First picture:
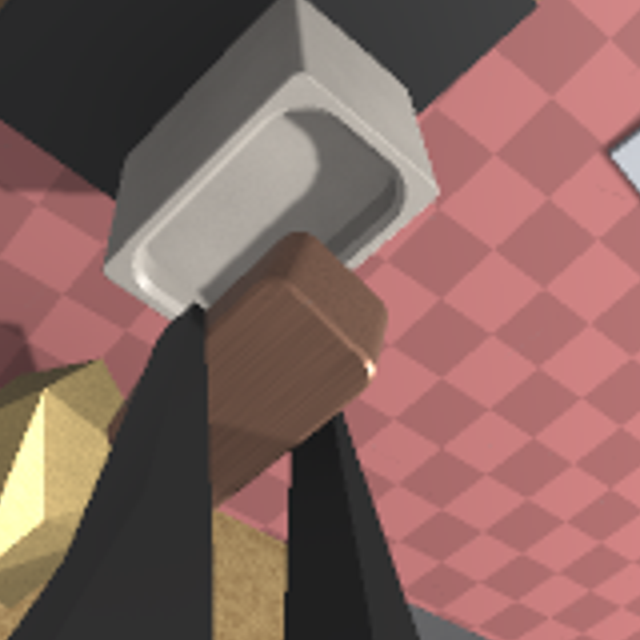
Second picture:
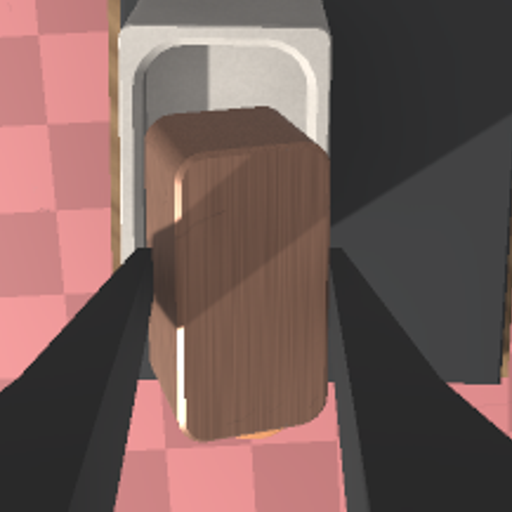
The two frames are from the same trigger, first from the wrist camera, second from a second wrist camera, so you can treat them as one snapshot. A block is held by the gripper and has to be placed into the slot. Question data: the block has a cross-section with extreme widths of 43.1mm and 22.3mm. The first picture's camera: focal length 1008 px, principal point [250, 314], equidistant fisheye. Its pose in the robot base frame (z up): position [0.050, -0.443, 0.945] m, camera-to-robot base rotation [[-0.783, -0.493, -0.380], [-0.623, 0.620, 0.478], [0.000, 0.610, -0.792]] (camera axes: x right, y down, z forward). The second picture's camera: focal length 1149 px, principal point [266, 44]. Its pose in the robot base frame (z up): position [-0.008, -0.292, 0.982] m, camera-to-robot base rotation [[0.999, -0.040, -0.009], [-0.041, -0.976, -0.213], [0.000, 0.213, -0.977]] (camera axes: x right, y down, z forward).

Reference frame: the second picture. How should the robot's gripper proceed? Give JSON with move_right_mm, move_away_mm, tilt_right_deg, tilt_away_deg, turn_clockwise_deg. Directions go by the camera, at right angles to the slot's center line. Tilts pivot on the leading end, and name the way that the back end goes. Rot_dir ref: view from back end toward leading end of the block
{"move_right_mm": 0.1, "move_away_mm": 1.9, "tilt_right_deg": -18, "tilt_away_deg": 2, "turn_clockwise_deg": 1}
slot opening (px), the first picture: [266, 232]
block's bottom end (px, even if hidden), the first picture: [261, 348]
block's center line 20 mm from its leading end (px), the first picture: [232, 407]
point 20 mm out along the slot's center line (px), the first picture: [267, 293]
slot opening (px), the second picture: [224, 182]
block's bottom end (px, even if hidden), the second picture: [216, 242]
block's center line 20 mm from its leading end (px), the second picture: [255, 295]
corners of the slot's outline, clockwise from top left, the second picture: [140, 46], [309, 48], [303, 311], [143, 309]
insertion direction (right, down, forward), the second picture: [0.00, -0.21, 0.98]
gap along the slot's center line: 33.6 mm
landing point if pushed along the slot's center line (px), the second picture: [224, 172]
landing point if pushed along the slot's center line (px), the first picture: [259, 238]
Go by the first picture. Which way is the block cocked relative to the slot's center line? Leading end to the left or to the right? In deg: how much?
right, 13 degrees
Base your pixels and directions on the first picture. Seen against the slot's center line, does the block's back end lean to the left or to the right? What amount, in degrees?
left, 13 degrees
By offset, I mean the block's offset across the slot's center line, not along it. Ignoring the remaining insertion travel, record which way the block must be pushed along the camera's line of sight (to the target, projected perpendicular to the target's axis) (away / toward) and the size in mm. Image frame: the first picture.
Toward, 1.3 mm
